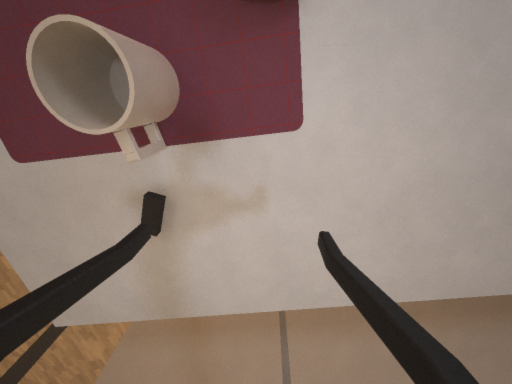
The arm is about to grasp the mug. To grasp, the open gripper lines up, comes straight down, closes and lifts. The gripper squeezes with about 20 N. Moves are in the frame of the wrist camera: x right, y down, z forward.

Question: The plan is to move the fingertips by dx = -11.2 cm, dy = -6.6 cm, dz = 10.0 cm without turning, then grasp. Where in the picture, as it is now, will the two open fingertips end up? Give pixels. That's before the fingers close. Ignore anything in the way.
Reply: (86, 150) and (179, 152)

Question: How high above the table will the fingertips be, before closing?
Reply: 3.7 cm

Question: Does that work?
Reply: Yes.

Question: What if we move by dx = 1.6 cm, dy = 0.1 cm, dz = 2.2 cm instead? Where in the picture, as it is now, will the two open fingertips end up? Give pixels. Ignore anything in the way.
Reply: (189, 227) and (333, 233)

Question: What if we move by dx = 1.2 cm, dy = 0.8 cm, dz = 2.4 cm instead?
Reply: (184, 236) and (326, 242)

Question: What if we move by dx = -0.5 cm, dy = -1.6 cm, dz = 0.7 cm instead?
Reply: (147, 202) and (307, 208)

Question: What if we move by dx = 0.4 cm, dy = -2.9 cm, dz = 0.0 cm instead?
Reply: (157, 180) and (325, 186)
